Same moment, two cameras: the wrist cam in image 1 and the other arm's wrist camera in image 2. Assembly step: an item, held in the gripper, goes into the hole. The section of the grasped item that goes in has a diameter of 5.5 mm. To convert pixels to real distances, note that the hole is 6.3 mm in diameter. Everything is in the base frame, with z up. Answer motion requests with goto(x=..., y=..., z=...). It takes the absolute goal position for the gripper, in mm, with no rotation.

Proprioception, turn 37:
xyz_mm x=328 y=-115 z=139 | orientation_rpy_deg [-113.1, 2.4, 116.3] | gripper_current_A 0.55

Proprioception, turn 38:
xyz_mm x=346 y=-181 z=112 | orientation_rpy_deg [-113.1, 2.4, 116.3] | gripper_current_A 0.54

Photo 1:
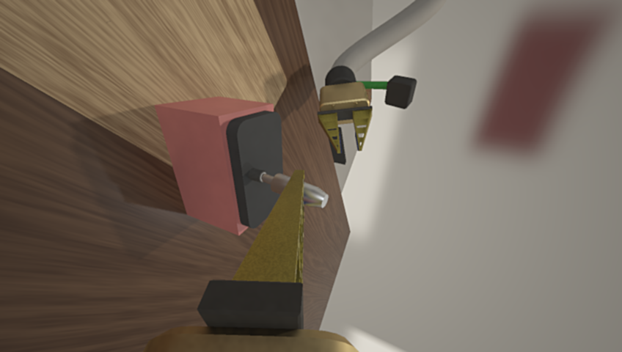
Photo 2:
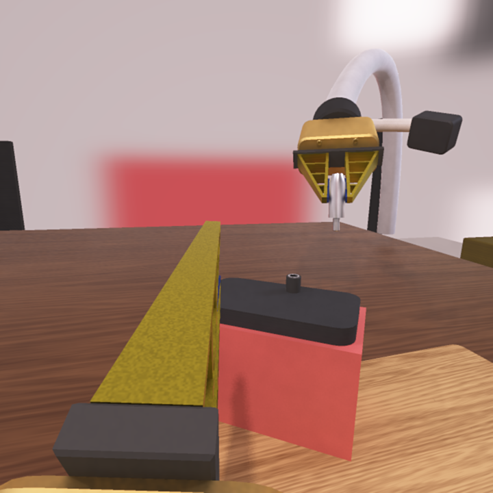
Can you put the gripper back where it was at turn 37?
goto(x=328, y=-115, z=139)
